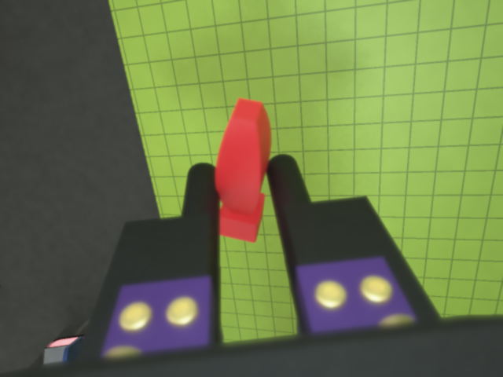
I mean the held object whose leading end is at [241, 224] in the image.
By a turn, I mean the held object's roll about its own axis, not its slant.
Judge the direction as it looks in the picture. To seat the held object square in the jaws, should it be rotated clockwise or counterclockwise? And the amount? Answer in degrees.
counterclockwise, 19°
